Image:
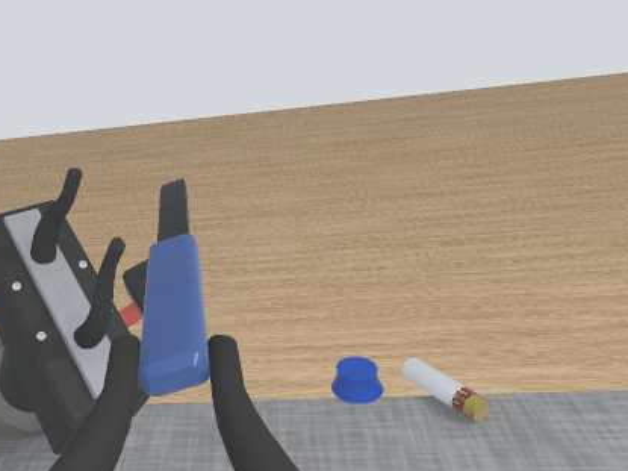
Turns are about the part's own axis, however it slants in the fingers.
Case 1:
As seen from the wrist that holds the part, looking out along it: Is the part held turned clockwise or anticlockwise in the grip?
Anticlockwise
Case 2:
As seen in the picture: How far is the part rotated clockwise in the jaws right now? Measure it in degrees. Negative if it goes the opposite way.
-20
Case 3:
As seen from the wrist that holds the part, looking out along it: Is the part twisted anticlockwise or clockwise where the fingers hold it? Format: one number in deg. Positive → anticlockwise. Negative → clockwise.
20
